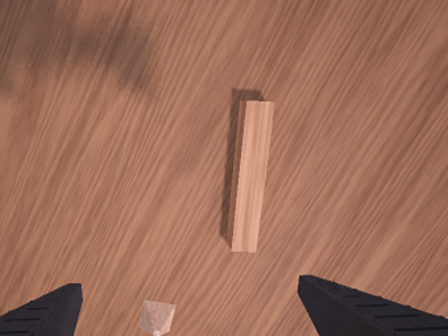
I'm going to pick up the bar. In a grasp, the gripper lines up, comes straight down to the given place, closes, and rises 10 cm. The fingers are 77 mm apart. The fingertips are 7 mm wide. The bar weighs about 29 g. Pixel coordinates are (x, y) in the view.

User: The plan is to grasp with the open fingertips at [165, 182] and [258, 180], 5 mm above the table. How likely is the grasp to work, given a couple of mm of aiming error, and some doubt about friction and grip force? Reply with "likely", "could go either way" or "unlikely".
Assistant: could go either way
